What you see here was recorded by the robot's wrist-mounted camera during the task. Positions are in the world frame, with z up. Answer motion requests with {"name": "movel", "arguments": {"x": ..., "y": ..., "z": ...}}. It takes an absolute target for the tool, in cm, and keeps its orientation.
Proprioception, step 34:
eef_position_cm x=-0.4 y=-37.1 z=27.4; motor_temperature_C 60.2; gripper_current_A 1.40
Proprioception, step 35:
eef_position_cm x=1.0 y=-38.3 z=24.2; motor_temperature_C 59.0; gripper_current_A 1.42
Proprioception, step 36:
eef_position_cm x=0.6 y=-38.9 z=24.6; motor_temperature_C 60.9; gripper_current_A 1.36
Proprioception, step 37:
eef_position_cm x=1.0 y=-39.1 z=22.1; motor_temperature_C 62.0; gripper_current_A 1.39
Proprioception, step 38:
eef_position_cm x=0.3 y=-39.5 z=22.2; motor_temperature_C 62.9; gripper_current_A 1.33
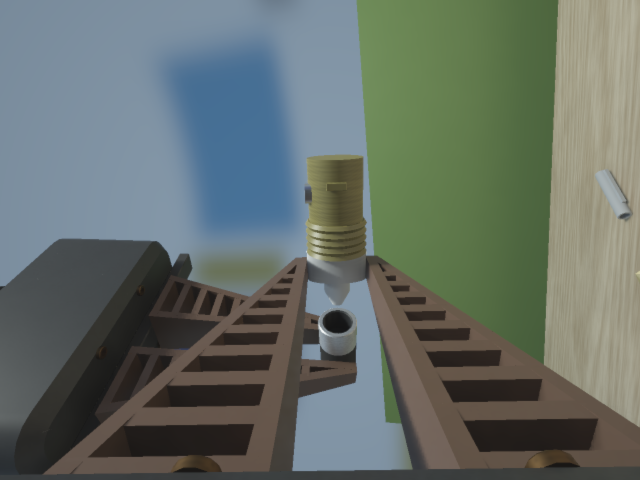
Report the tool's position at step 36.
x=0.6 y=-38.9 z=24.6

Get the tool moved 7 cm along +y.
{"name": "movel", "arguments": {"x": 0.3, "y": -32.5, "z": 22.2}}

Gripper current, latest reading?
1.33 A
